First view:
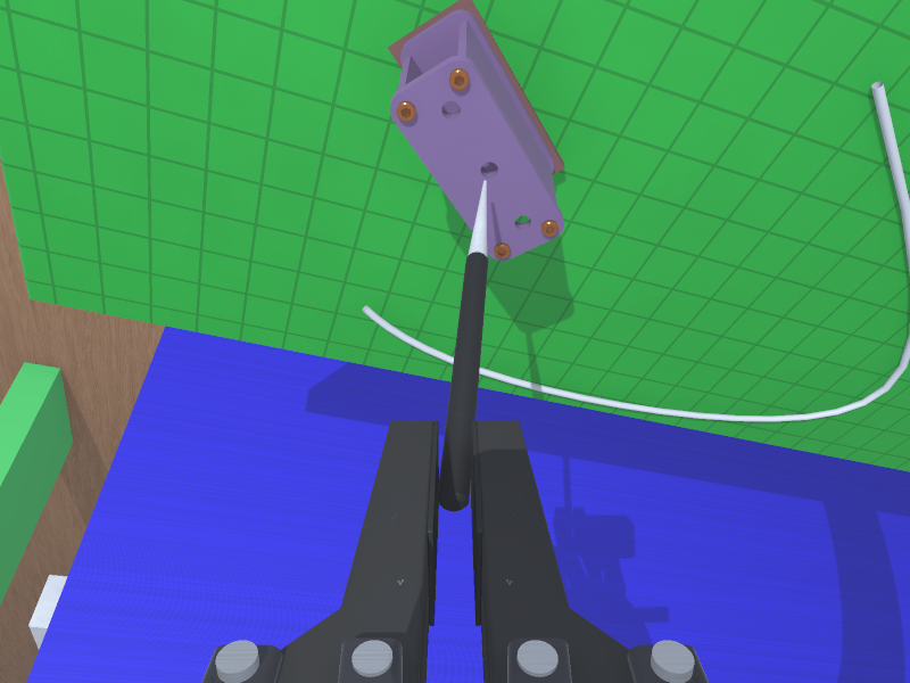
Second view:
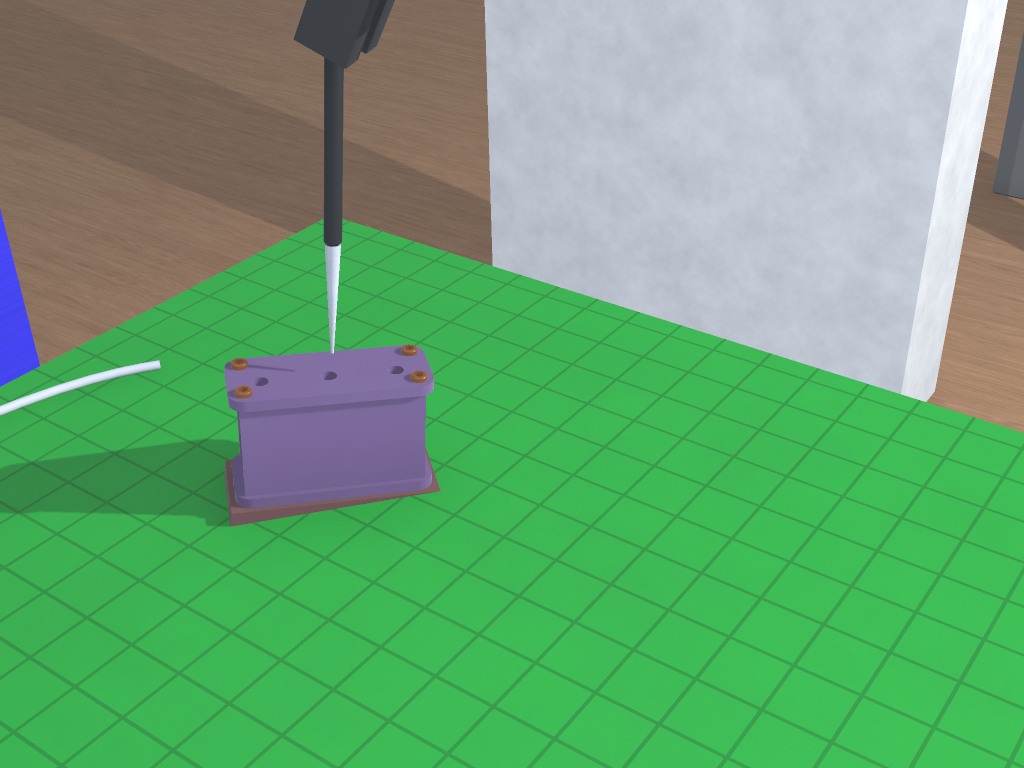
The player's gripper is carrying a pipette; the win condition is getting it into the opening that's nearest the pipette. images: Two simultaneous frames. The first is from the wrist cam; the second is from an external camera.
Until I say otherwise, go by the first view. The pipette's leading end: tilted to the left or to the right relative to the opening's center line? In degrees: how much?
right, 4°
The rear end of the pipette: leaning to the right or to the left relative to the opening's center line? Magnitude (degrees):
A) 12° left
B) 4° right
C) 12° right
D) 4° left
D
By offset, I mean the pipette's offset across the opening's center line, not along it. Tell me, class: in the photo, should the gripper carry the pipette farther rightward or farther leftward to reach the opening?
It should carry it farther rightward.
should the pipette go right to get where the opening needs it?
yes
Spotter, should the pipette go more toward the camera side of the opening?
No
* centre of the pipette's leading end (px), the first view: [485, 181]
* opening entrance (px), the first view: [489, 170]
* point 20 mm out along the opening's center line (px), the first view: [490, 202]
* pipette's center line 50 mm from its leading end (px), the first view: [475, 278]
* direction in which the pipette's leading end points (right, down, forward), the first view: [0.09, -0.69, 0.71]
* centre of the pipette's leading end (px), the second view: [332, 352]
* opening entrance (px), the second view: [328, 375]
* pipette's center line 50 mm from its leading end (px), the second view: [333, 220]
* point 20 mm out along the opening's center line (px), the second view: [327, 326]
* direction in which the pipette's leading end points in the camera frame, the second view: [-0.07, 0.88, 0.46]
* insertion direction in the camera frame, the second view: [-0.05, 0.85, 0.52]
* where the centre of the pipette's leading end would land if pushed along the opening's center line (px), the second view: [332, 374]
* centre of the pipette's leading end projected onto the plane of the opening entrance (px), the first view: [484, 167]
